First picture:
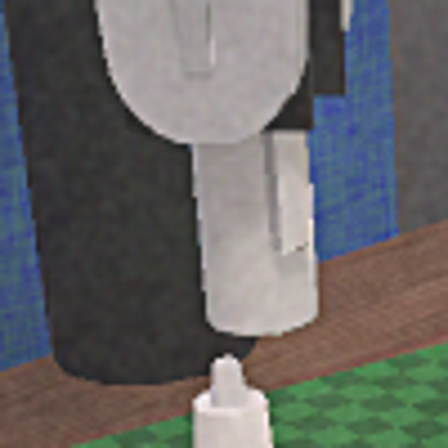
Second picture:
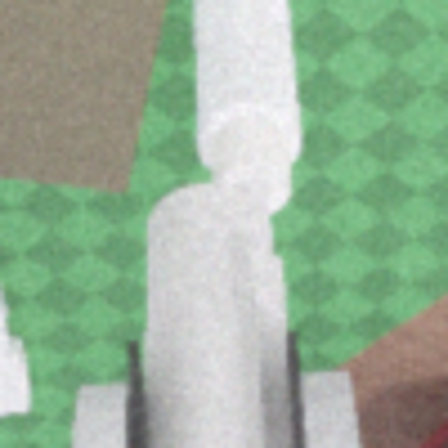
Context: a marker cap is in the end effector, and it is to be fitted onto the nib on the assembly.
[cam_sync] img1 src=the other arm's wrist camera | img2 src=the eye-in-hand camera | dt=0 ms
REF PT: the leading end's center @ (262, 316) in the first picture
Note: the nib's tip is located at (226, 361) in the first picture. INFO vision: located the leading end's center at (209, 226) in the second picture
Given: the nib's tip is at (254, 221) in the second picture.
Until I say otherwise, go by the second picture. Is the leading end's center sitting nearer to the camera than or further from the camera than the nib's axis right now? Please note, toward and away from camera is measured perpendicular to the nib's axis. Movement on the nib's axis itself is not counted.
Nearer
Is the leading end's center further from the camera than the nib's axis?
No
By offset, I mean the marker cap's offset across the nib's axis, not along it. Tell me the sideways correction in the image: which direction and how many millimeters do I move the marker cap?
Right, 5.2 mm
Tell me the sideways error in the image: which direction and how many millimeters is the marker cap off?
Left, 5.2 mm
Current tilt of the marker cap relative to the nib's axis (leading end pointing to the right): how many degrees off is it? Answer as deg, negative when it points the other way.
0
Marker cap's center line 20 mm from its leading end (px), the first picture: (250, 156)
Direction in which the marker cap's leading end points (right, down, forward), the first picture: [0.07, 0.86, 0.51]
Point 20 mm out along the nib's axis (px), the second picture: (261, 351)
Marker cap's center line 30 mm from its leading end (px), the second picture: (215, 438)
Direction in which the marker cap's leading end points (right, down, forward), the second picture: [-0.07, -0.69, 0.72]
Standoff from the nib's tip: 4.1 mm
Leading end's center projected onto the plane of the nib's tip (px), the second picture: (208, 201)
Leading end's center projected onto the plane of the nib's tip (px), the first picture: (265, 346)
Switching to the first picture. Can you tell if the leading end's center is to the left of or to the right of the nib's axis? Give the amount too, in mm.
Right, 5.1 mm
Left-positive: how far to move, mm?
5.1 mm
